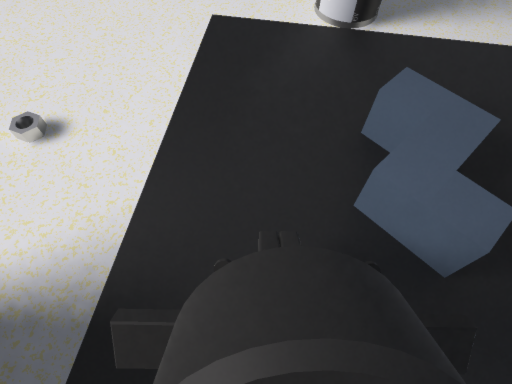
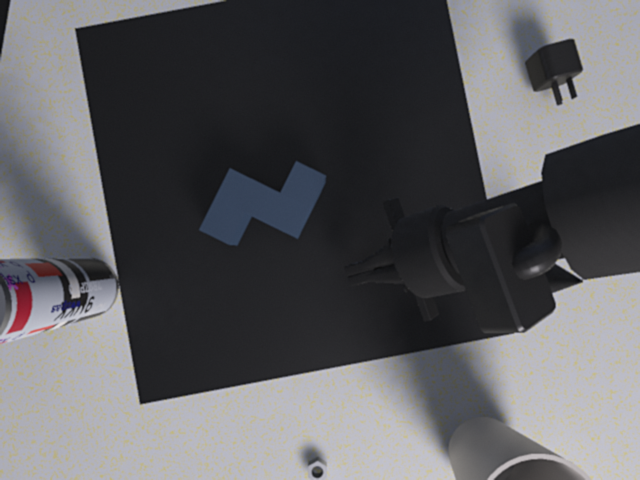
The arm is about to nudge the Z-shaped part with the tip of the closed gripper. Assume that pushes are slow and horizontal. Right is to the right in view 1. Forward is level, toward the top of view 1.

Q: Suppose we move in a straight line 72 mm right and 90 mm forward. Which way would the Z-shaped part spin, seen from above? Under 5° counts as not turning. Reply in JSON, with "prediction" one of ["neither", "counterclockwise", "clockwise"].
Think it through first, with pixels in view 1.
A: The push goes from (277, 243) to (397, 97).
In view 1, it goes mostly up.
The center of mass is at (424, 164). Projected to the push's height, it's at (430, 156).
The push's line passes left of the center of mass.
Pushing up, left of the center of mass, turns it clockwise.
Answer: {"prediction": "clockwise"}

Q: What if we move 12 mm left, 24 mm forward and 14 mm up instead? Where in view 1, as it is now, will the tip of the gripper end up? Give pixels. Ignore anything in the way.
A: (250, 179)

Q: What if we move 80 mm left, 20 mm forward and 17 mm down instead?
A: (116, 219)

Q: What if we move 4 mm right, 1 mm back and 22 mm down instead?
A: (282, 262)

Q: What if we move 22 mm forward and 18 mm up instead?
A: (278, 177)

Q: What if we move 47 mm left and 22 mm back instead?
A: (162, 295)

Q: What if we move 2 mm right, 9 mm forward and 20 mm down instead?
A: (278, 243)

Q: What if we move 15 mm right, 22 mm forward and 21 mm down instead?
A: (301, 220)
